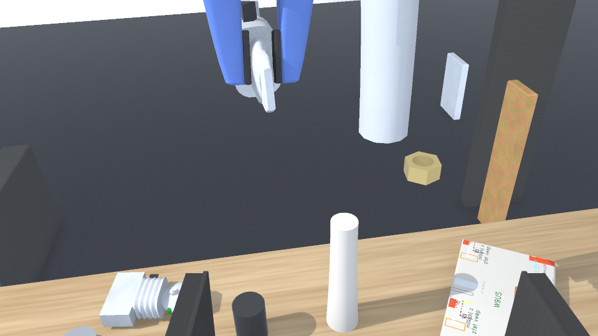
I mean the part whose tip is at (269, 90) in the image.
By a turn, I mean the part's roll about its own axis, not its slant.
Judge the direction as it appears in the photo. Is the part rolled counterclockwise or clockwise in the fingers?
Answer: counterclockwise

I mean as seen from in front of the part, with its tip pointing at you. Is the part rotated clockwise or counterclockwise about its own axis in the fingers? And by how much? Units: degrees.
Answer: 7° counterclockwise
